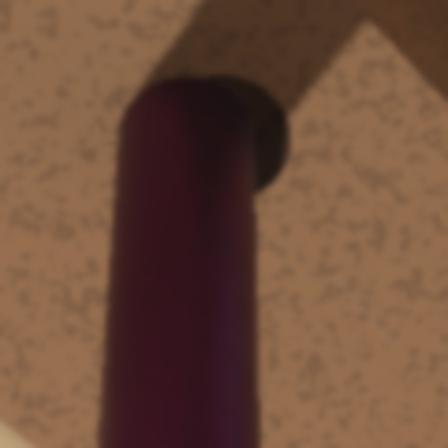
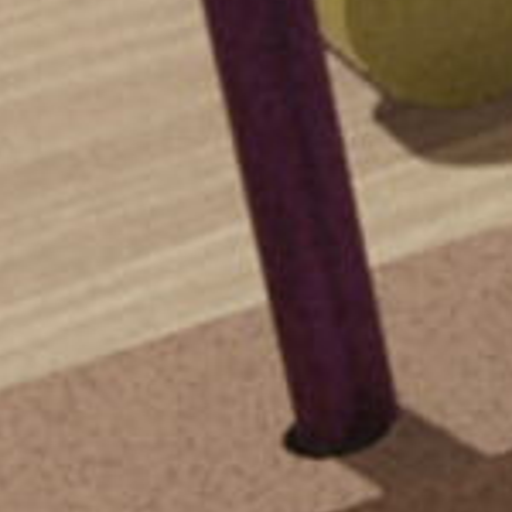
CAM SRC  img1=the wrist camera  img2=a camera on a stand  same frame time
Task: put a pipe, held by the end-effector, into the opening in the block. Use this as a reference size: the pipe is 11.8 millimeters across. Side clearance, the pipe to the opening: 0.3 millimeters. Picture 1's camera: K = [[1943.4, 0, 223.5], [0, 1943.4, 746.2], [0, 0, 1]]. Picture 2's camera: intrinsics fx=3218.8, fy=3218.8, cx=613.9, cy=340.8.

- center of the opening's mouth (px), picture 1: [220, 141]
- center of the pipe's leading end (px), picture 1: [186, 139]
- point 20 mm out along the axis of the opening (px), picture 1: [219, 277]
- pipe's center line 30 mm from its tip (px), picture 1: [181, 354]
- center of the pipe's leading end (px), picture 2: [347, 417]
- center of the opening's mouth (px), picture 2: [336, 431]
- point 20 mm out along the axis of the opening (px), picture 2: [301, 271]
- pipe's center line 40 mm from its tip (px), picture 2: [276, 89]
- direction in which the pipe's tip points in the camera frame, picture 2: [0.15, 0.87, 0.46]
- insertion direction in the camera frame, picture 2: [0.15, 0.87, 0.46]
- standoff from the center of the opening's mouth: 0 mm
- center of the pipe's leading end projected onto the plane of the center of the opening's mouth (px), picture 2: [348, 418]
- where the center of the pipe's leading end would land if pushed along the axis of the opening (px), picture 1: [186, 138]

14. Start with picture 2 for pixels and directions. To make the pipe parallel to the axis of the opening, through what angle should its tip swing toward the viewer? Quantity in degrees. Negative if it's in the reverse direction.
0

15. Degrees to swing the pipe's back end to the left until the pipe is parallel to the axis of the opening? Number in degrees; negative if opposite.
0

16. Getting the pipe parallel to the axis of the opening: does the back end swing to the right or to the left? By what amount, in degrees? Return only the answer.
0 degrees

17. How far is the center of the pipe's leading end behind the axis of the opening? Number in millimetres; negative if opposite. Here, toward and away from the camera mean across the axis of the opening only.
2

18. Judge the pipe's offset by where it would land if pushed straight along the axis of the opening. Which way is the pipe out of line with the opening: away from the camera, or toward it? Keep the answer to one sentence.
It is out of line away from the camera.

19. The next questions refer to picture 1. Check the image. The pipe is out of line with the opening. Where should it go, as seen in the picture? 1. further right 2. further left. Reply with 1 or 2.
1
